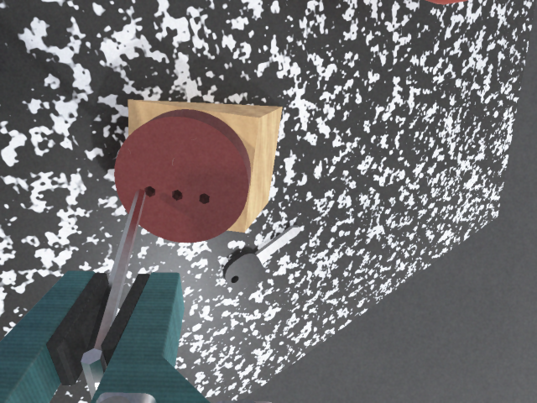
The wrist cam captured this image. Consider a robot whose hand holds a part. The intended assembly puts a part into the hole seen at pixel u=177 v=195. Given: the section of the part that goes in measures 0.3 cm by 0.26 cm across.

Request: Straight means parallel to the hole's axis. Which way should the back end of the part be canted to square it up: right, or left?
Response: It should be canted left.
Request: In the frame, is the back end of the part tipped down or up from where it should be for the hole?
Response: down
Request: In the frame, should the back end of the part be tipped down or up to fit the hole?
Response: up
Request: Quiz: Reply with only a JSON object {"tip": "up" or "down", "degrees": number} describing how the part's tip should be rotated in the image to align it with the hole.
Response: {"tip": "down", "degrees": 3}
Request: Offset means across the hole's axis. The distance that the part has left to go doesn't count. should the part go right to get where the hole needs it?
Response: yes
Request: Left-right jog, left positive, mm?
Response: -9 mm
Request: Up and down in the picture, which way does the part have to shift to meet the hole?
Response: Down
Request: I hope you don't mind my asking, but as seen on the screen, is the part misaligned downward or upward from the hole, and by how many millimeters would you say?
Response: Upward, 4 mm
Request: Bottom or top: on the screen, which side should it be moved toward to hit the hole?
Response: bottom
